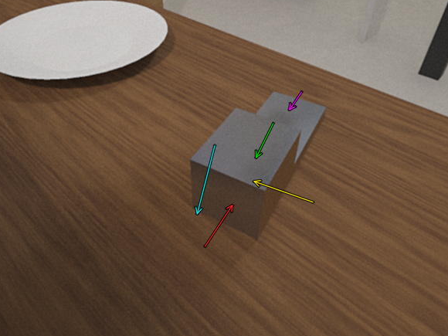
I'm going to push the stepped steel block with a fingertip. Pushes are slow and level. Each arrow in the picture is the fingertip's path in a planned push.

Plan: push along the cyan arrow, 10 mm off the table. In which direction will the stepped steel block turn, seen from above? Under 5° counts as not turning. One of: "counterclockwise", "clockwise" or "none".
counterclockwise
